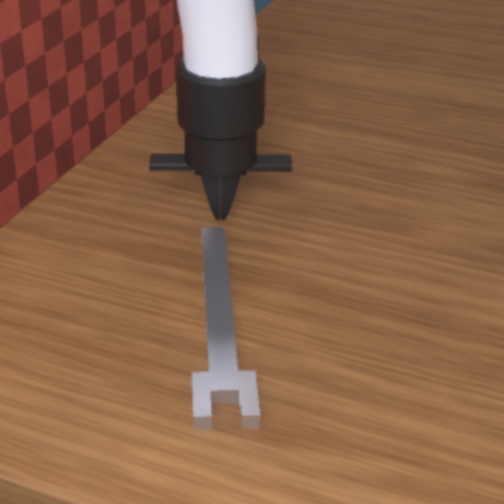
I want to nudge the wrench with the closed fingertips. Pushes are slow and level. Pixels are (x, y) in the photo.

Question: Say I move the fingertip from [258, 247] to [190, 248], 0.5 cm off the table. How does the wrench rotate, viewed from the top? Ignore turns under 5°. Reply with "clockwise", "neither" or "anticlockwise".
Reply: anticlockwise
